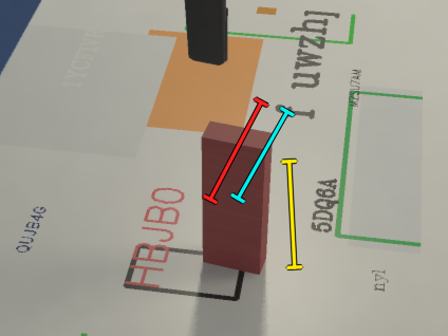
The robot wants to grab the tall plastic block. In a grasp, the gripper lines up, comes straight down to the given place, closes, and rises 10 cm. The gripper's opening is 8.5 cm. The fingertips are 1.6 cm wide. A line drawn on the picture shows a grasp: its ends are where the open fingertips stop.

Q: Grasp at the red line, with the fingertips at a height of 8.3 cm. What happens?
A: It's held firmly, and lifts cleanly.
